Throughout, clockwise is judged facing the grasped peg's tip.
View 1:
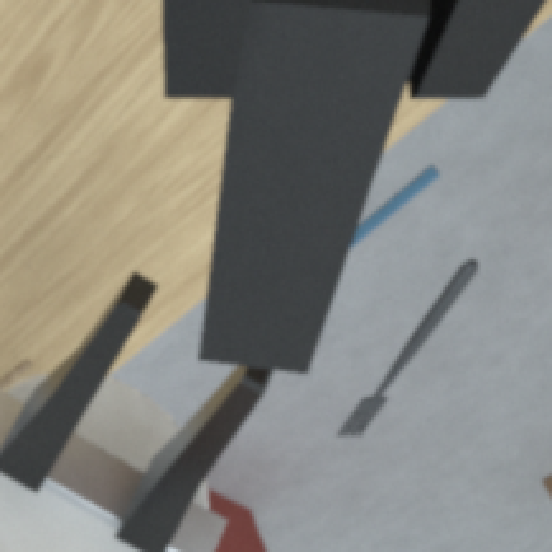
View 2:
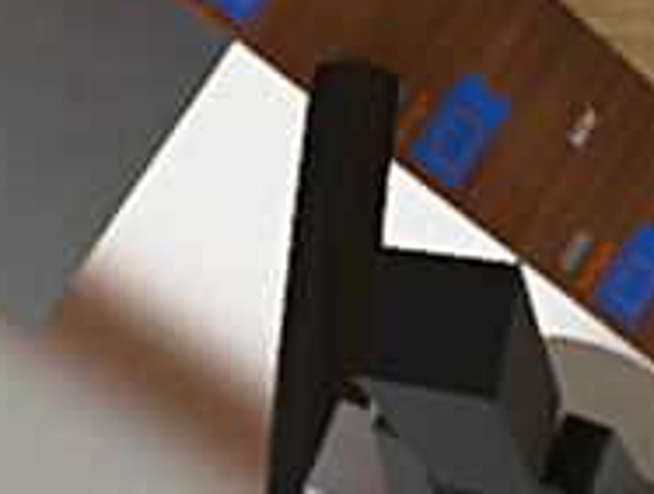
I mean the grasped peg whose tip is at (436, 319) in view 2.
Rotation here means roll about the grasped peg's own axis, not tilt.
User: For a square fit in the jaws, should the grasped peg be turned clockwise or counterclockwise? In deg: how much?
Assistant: clockwise, 10 deg
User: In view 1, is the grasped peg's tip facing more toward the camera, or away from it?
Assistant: away
